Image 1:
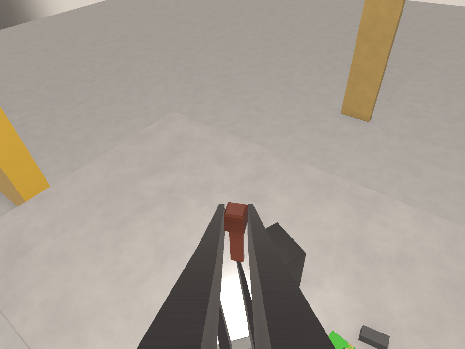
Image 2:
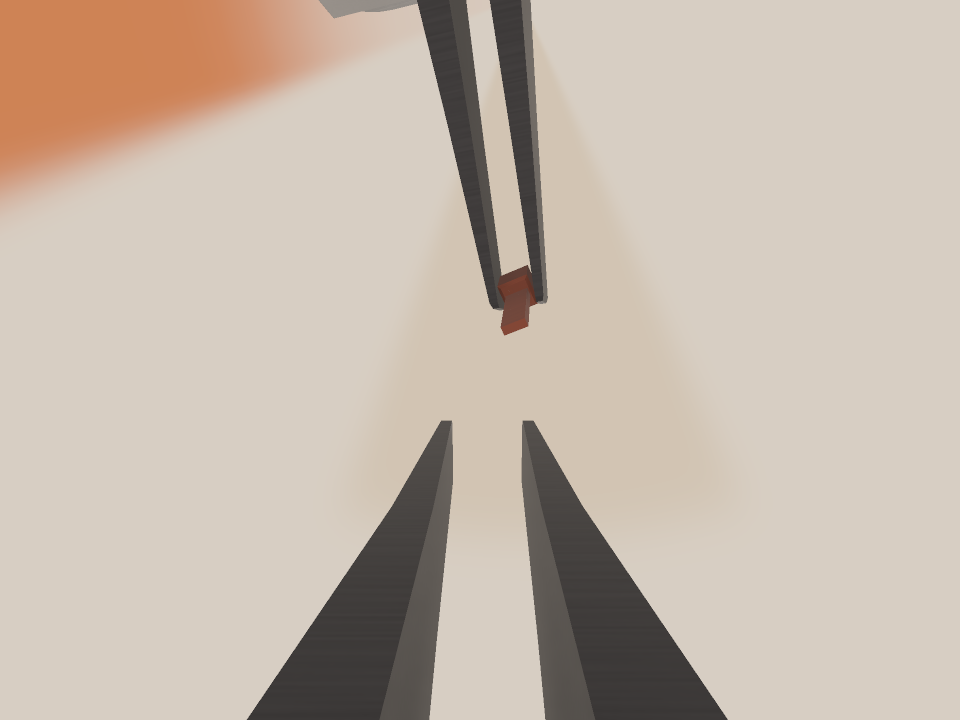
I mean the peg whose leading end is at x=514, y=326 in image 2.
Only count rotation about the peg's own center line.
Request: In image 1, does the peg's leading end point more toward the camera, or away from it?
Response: Away

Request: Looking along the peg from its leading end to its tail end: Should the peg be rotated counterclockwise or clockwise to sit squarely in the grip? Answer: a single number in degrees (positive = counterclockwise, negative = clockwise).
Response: -13

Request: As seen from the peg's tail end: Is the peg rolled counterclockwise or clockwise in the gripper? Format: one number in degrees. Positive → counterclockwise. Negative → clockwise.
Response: -13

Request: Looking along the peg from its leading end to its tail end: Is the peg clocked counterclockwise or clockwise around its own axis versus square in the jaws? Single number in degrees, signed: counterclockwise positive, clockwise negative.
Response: +13

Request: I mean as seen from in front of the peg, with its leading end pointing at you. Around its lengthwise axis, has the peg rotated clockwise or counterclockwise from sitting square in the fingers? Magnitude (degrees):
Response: 13° counterclockwise
